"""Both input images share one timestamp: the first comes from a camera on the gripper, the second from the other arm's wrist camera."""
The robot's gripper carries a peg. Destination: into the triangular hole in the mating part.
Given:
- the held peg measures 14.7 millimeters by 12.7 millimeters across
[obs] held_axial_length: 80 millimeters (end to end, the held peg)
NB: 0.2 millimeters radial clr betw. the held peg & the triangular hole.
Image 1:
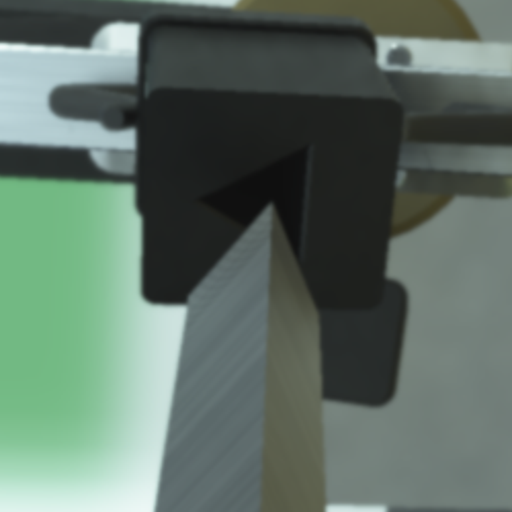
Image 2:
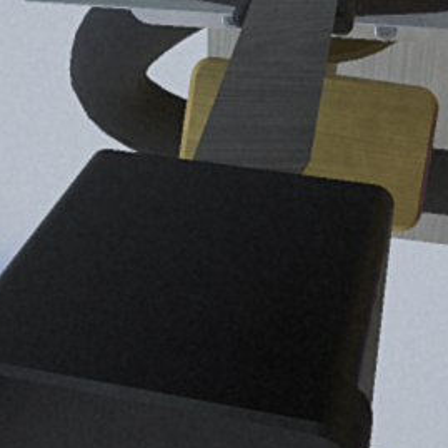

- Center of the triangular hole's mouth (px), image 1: [269, 204]
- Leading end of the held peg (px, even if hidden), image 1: [259, 269]
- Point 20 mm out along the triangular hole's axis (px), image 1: [282, 271]
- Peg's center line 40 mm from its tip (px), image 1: [248, 479]
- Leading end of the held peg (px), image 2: [251, 193]
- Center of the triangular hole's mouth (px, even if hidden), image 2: [234, 285]
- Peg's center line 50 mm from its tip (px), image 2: [291, 39]
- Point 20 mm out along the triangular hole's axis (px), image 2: [272, 195]
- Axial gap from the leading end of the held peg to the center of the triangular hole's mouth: 20 mm
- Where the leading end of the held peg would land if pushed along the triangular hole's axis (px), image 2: [211, 281]
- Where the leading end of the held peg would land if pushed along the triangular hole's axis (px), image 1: [249, 203]

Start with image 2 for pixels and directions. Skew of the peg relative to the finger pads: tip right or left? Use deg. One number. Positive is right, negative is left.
0

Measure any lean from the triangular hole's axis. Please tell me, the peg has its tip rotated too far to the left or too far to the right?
Too far to the right.

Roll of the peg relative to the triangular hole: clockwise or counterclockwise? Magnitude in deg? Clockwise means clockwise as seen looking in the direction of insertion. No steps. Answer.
Counterclockwise, 25°

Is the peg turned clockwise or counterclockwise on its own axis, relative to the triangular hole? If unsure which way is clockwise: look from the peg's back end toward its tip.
Counterclockwise
